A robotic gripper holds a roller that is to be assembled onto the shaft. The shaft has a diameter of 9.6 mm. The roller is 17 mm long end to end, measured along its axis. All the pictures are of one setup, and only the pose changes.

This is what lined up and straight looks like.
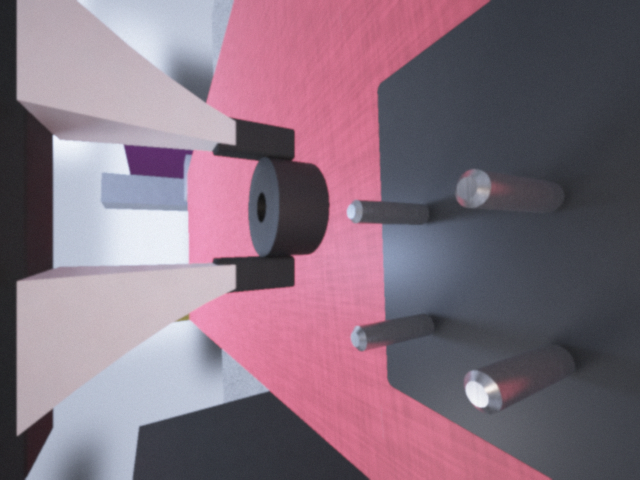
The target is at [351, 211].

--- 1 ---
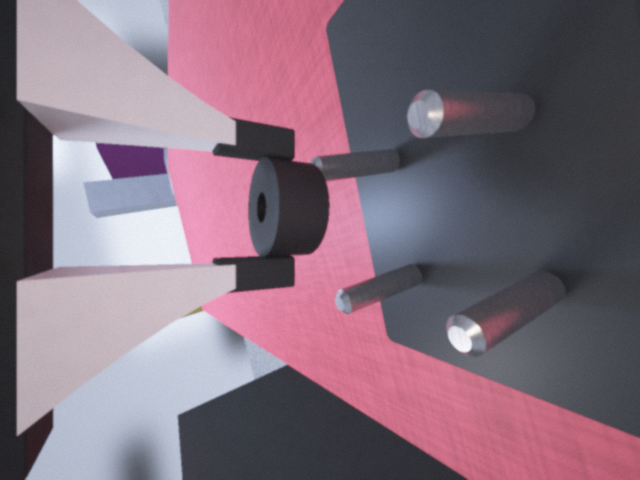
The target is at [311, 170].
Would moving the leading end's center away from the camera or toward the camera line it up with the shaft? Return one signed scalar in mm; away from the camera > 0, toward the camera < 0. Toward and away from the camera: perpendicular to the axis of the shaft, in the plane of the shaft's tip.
-1

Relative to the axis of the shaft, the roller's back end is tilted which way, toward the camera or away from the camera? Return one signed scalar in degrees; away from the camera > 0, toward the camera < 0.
1

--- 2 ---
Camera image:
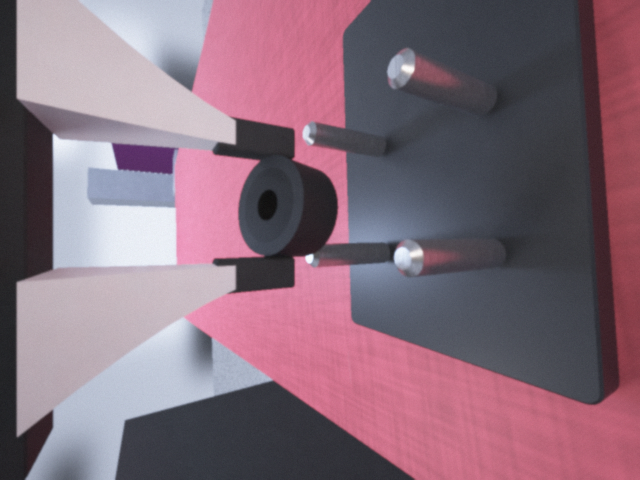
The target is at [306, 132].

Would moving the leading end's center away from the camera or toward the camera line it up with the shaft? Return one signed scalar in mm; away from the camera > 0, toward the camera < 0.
16

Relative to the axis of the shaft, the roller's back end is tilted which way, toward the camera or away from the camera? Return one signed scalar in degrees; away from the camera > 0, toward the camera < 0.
-17

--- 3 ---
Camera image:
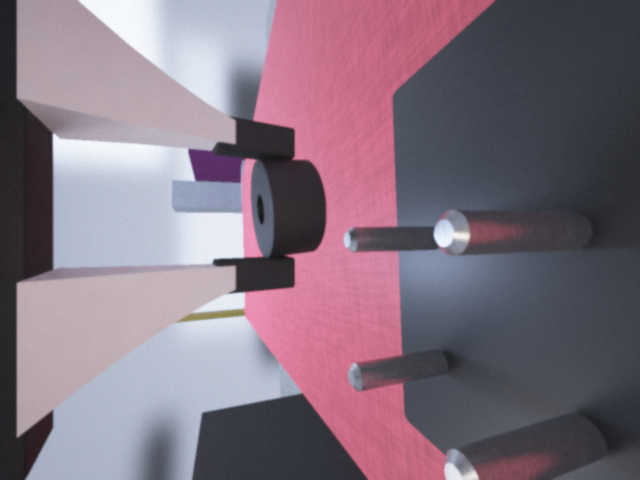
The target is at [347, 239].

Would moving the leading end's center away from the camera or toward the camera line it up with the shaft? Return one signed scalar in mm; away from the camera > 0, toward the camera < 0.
-3

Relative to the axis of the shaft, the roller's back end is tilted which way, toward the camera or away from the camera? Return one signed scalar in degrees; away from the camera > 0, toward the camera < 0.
-5

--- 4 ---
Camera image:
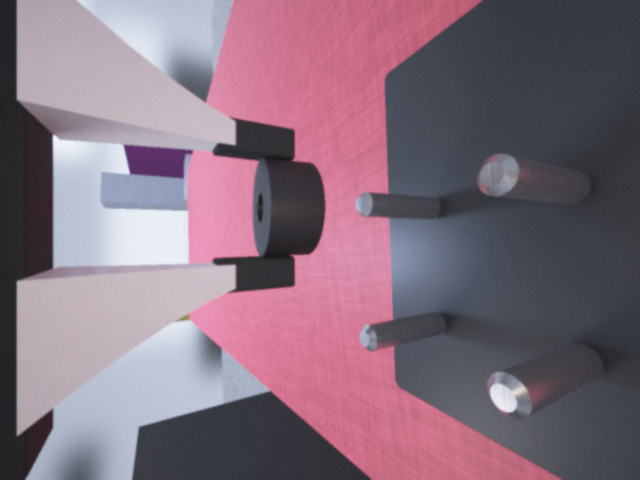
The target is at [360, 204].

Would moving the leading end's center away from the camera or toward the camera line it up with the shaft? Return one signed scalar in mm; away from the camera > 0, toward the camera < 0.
-5

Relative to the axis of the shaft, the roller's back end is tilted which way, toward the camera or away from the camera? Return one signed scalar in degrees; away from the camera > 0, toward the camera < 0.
7

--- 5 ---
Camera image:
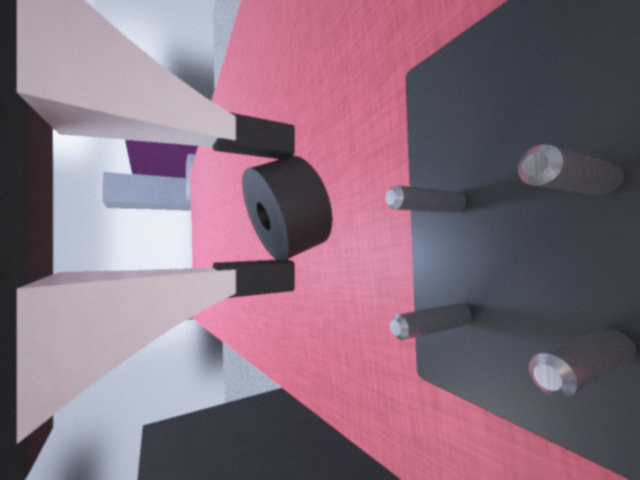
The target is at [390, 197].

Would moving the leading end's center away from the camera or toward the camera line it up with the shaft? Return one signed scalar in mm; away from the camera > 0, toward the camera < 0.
-9

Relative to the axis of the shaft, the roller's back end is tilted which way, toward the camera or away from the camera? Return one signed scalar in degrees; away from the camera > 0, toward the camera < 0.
-3

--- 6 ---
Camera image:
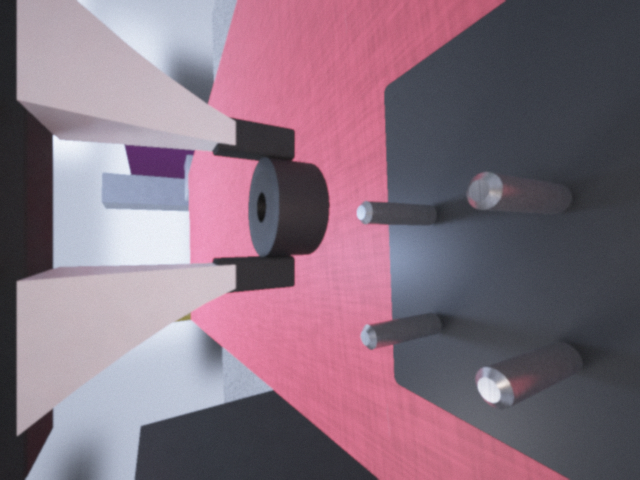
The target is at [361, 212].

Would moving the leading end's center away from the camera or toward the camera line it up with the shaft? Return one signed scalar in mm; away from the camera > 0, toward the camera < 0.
0

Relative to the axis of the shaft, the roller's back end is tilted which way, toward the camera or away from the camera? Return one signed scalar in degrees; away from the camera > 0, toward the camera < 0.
0
